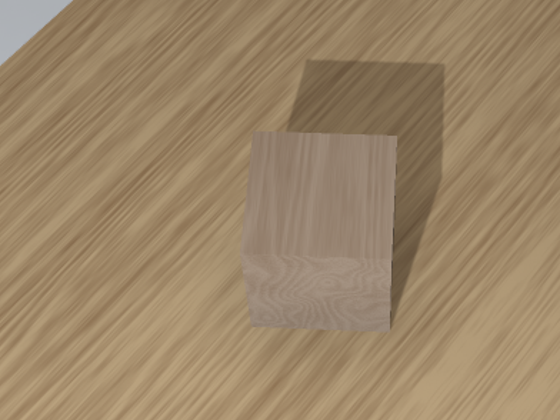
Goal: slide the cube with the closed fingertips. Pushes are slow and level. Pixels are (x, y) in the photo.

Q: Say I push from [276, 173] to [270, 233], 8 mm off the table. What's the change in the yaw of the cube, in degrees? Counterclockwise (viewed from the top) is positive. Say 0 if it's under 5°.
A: 23
